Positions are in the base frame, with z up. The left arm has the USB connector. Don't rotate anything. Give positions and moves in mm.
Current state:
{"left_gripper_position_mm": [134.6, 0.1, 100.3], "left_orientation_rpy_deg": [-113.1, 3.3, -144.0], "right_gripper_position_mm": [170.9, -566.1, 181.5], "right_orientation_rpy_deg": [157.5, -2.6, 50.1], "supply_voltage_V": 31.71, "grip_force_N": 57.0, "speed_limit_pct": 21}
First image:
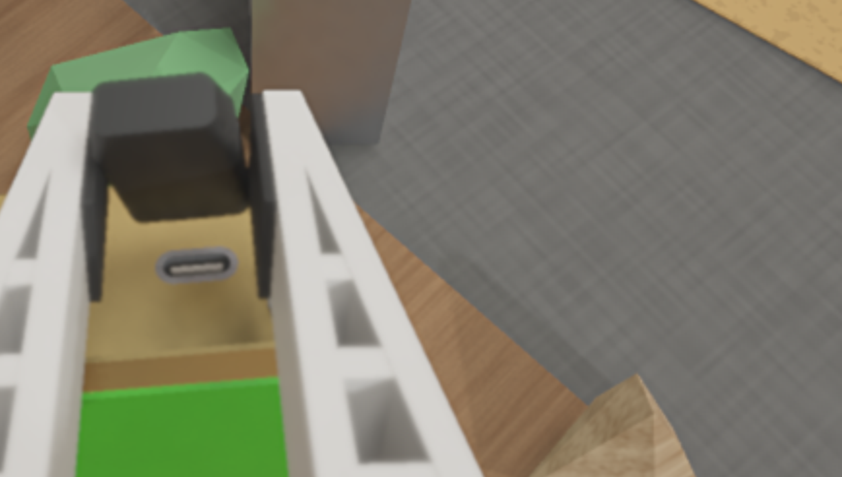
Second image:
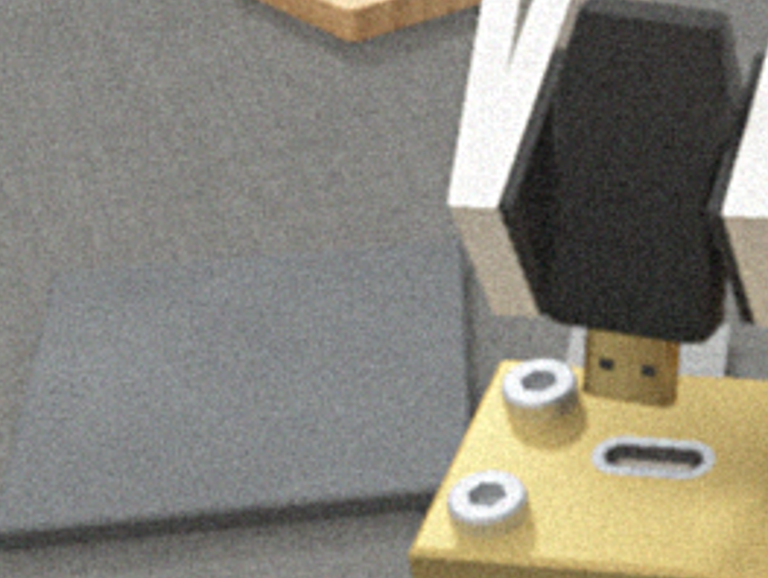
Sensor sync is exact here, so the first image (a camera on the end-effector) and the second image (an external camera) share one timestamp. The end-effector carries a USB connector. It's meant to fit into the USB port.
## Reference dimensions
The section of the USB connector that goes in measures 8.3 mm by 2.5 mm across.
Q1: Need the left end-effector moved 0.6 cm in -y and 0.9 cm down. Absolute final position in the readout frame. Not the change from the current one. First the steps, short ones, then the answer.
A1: Now at [134.6, 0.1, 100.3]
Move by [0.0, -6.0, -9.0]
x: 134.6 + 0.0 = 134.6
y: 0.1 - 6.0 = -5.9
z: 100.3 - 9.0 = 91.3
Final answer: [134.6, -5.9, 91.3]
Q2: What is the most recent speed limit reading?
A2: 21%
